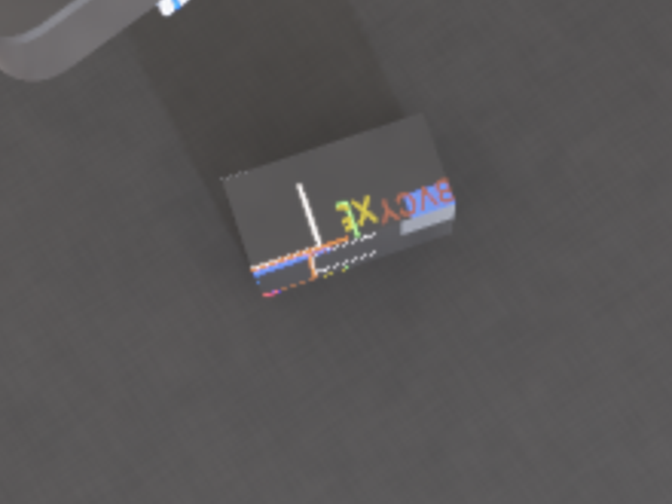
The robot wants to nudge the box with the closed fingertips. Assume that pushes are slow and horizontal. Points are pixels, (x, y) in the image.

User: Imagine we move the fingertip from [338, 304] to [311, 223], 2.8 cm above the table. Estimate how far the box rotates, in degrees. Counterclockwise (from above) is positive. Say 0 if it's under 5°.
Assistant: -24
